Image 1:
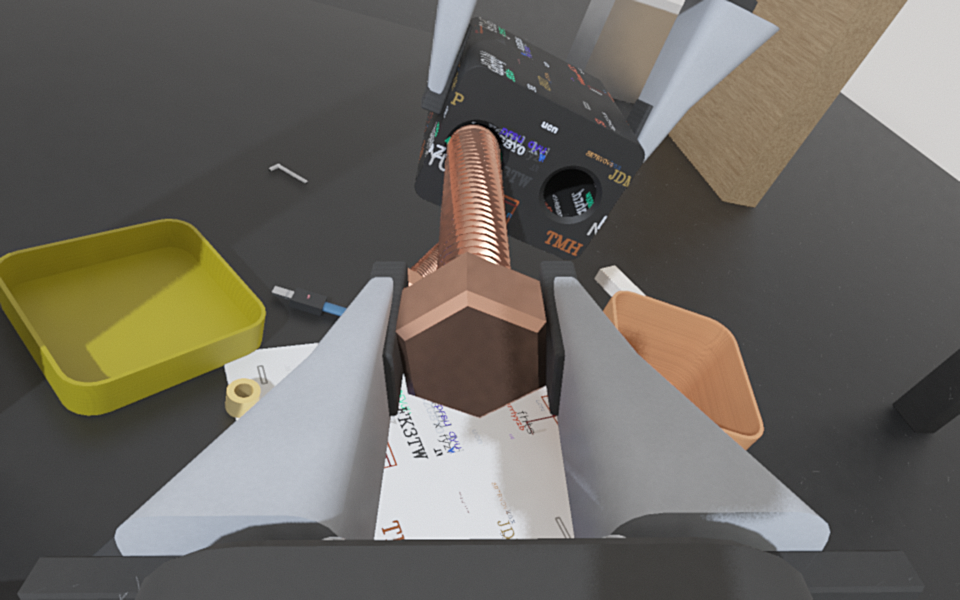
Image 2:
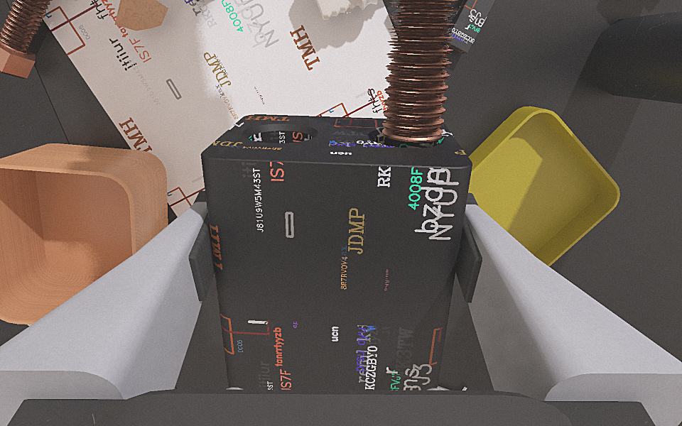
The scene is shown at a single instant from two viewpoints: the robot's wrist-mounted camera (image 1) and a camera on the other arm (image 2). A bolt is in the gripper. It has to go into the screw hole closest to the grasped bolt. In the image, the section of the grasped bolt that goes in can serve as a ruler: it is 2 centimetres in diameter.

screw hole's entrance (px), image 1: (476, 152)
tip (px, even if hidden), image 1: (473, 149)
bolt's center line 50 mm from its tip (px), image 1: (473, 209)
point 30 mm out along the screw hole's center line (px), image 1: (477, 185)
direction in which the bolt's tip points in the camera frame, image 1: [-0.01, -0.57, 0.82]
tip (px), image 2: (411, 135)
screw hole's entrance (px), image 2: (405, 137)
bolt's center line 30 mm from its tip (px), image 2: (420, 36)
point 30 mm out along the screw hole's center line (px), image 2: (414, 38)
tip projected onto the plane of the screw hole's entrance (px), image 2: (411, 137)
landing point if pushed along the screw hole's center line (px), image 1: (473, 149)
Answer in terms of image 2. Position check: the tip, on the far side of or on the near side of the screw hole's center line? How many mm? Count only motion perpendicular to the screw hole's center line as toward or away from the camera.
near side, 0.4 mm
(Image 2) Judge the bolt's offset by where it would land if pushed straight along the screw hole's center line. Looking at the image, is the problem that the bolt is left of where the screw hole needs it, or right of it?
It's right of it.
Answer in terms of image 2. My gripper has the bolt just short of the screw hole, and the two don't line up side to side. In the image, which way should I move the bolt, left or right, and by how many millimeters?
Left, 1.8 mm
